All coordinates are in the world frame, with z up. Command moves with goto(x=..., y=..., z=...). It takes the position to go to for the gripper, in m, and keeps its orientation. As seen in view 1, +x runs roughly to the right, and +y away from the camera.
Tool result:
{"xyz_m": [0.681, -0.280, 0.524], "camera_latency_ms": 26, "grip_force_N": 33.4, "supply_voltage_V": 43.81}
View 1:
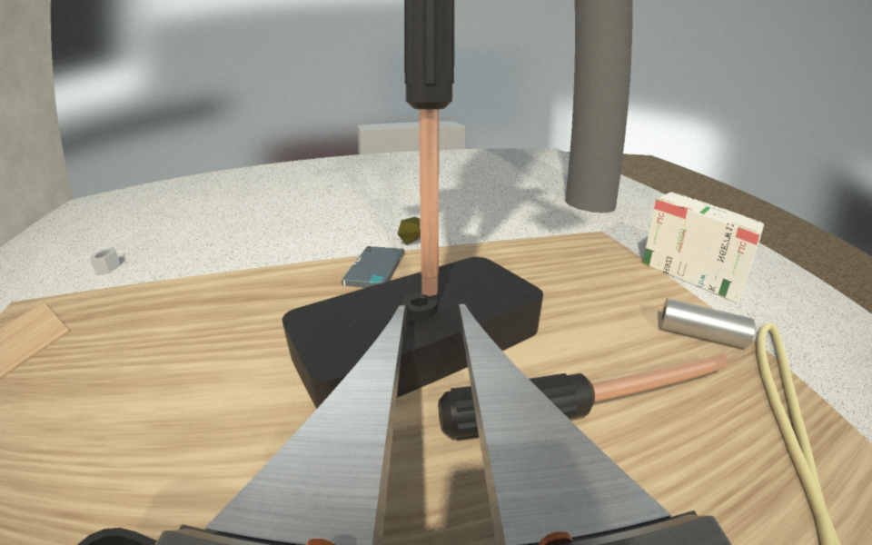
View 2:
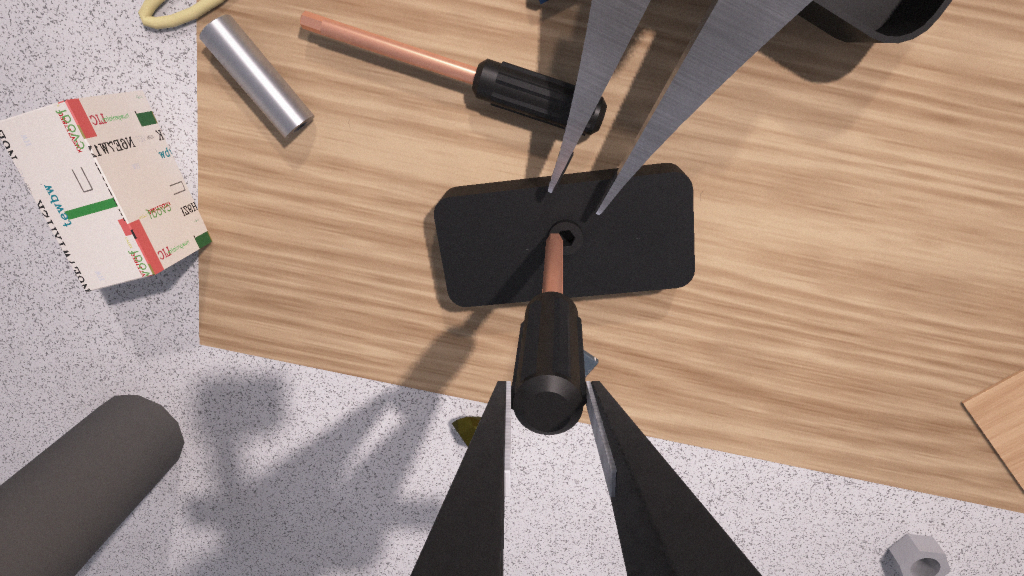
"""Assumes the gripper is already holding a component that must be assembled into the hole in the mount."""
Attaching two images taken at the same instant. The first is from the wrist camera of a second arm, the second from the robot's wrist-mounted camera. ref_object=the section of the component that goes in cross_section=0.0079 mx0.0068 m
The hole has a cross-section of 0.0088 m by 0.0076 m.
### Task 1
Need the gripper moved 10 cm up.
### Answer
goto(x=0.681, y=-0.280, z=0.624)

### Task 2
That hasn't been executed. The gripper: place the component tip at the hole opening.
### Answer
goto(x=0.676, y=-0.282, z=0.521)
